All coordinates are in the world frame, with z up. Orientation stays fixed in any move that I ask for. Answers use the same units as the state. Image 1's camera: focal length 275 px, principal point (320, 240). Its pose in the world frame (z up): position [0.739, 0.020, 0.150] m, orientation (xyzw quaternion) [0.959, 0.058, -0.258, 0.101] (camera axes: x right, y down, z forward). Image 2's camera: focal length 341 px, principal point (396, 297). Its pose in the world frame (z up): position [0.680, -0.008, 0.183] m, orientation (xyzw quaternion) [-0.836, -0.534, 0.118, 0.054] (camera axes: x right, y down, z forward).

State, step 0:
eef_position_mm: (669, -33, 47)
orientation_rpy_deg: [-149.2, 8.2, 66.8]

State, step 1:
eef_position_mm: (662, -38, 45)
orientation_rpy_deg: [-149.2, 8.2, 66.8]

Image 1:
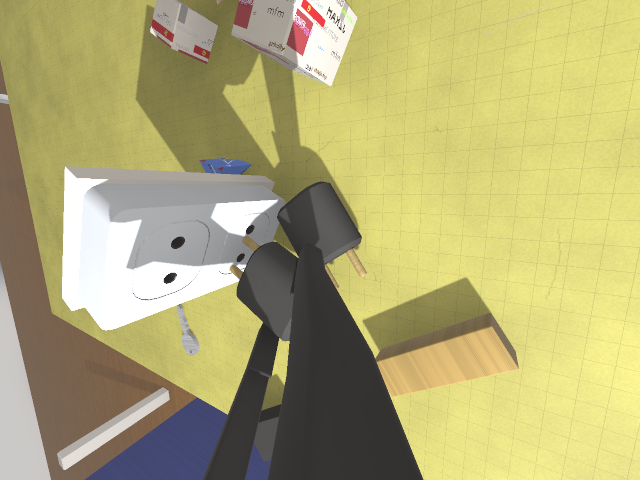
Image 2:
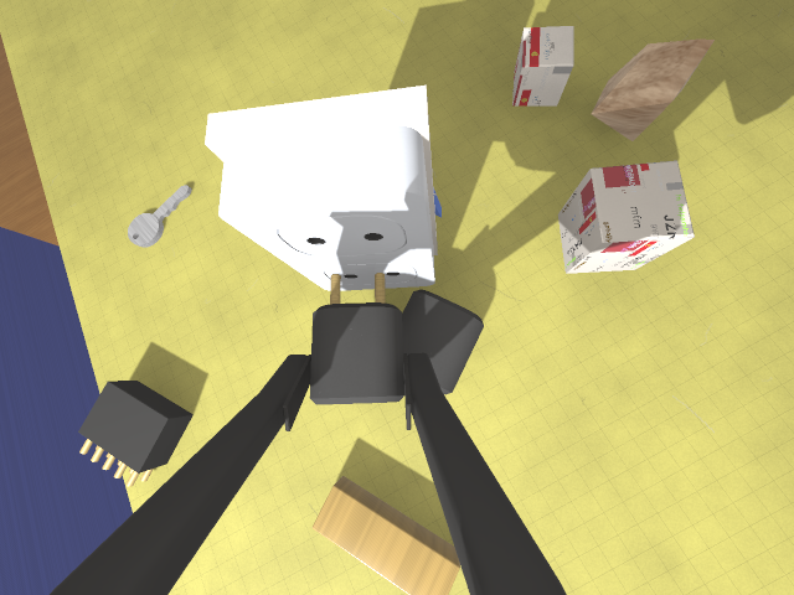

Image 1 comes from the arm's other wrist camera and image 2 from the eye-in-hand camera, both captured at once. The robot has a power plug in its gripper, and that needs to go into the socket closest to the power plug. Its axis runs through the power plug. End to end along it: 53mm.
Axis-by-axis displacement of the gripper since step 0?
(-7, -5, -2)

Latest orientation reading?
[-149.2, 8.2, 66.8]

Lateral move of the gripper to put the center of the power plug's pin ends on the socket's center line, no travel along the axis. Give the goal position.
(664, -33, 42)
